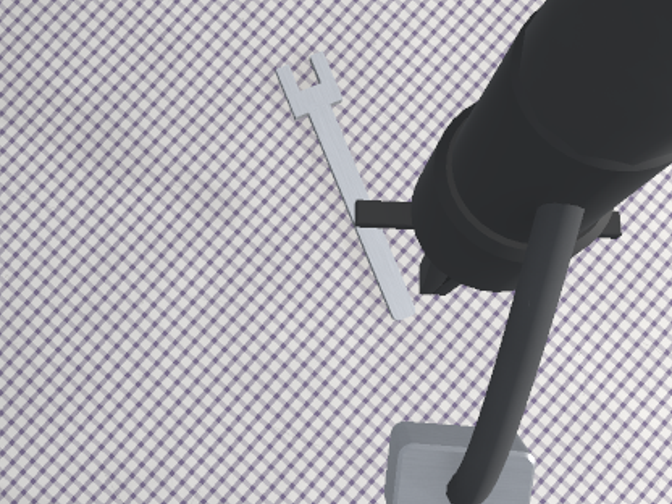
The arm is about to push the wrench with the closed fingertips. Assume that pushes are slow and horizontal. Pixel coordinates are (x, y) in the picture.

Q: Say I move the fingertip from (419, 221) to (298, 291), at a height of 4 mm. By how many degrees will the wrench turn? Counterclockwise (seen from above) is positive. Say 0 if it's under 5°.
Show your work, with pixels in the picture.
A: In the picture, it goes mostly left.
The center of mass is at (346, 176).
The push's line passes below the center of mass.
Pushing left, below the center of mass, turns it clockwise.
Answer: -37
